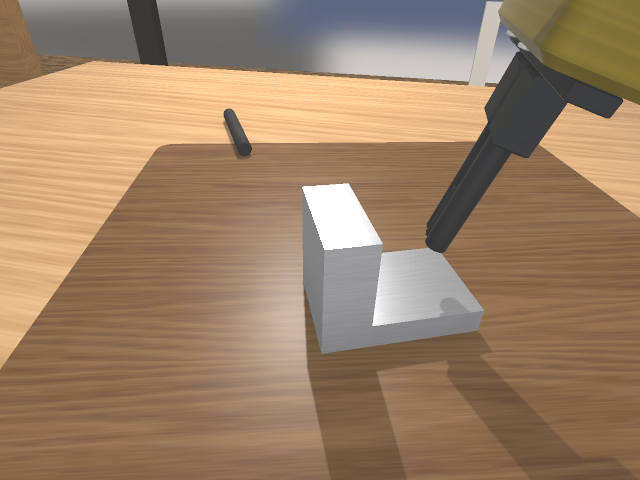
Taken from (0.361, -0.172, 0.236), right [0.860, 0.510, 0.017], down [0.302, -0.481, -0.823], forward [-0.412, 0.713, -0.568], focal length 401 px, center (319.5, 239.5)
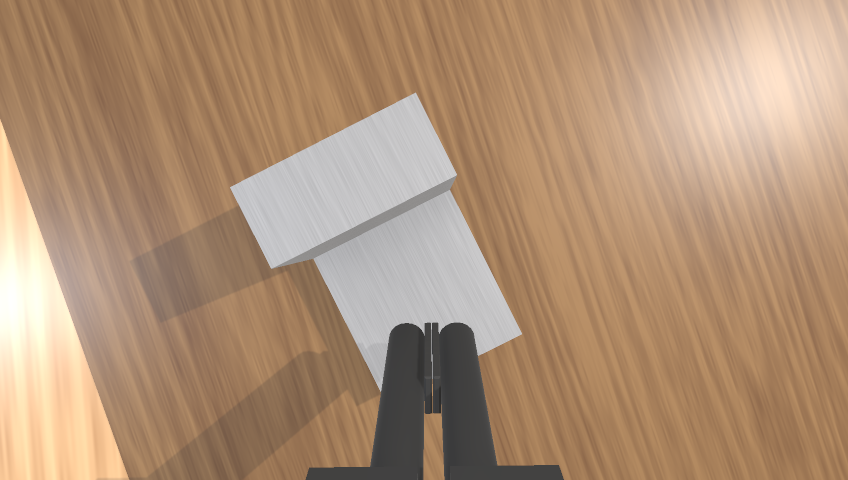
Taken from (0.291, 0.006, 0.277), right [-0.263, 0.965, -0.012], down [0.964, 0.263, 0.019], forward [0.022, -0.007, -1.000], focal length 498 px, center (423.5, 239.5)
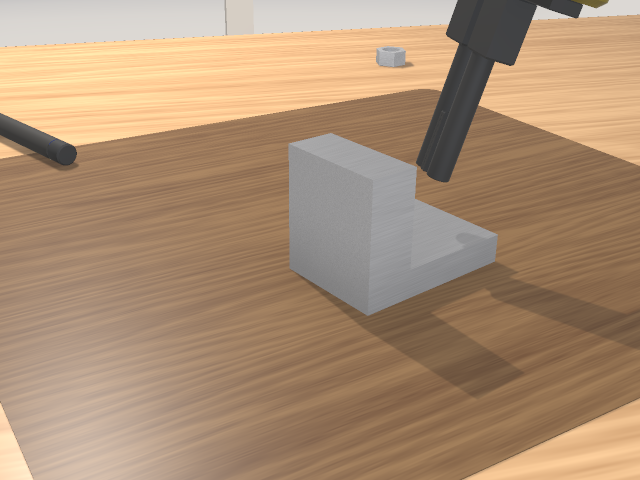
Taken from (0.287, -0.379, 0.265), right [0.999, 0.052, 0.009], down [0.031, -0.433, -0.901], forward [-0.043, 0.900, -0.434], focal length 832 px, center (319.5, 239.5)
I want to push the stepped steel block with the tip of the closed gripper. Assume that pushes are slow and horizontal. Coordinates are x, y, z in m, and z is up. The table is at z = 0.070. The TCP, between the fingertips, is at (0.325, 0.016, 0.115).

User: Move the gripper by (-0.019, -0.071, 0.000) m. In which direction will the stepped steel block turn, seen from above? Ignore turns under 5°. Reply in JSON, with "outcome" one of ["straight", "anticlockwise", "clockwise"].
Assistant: {"outcome": "clockwise"}

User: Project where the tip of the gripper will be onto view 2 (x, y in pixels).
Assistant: (237, 224)

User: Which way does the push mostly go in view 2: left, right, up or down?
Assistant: left

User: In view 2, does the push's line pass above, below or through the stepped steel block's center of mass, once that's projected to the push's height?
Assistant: Below it
